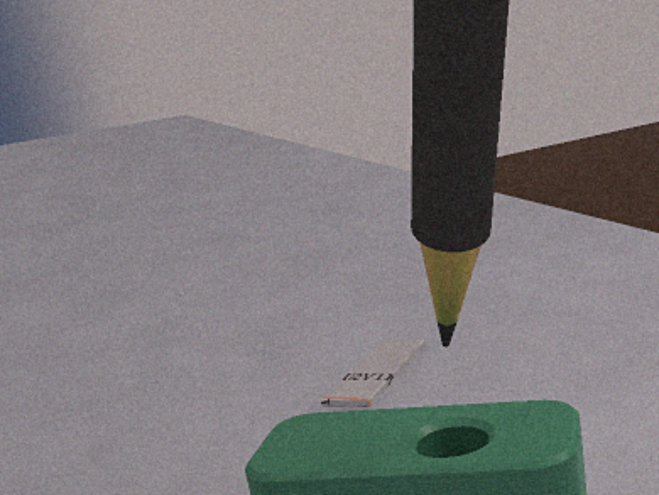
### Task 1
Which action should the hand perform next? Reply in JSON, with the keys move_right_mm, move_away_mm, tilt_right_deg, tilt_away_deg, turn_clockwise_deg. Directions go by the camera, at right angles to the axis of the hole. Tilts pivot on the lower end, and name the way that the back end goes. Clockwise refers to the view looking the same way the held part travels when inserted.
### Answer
{"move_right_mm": -1.7, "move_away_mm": 3.2, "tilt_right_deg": -8, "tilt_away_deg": 23, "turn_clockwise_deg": 0}
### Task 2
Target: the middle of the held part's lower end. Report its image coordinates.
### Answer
[445, 344]
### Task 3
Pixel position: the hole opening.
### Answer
[451, 436]
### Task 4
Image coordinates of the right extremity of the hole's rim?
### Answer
[488, 431]
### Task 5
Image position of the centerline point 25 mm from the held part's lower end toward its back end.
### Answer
[449, 264]
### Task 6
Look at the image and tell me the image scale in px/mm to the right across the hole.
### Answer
3.9
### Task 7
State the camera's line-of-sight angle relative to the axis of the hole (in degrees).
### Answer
64°
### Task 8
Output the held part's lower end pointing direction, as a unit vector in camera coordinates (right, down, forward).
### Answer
[-0.09, 0.73, 0.68]
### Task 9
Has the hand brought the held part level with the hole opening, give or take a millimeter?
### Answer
No
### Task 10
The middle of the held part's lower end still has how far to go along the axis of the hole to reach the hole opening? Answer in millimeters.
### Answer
26 mm
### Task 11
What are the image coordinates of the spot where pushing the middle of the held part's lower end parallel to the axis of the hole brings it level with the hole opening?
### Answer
[459, 441]
